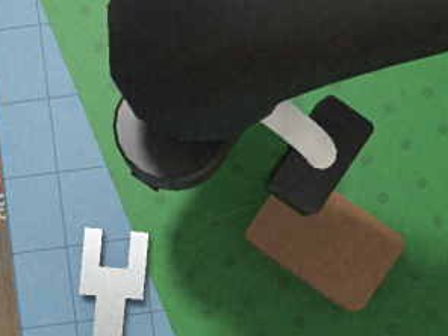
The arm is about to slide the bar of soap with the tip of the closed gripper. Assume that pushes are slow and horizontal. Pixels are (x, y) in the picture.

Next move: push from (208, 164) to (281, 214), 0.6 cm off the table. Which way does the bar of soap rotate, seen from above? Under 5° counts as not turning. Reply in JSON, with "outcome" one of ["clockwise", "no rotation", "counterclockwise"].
{"outcome": "no rotation"}
